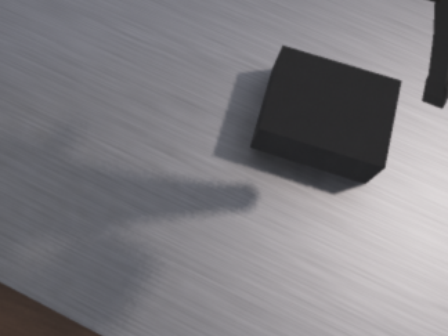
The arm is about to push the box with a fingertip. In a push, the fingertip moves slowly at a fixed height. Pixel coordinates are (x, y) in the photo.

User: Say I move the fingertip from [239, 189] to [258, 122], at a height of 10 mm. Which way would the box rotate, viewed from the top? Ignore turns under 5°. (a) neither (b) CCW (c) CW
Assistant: c
